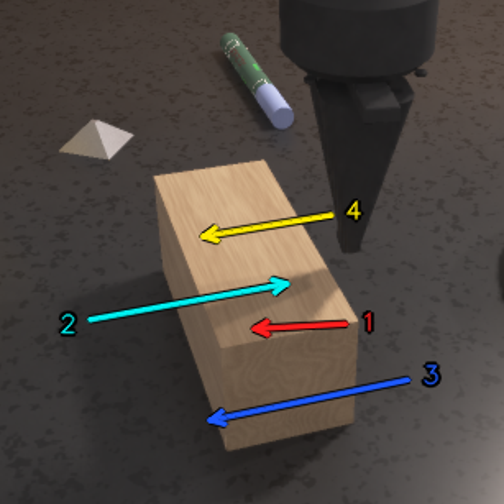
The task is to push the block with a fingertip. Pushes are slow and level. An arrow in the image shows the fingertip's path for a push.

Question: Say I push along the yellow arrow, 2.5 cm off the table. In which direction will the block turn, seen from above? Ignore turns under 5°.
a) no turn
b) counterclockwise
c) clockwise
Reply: b
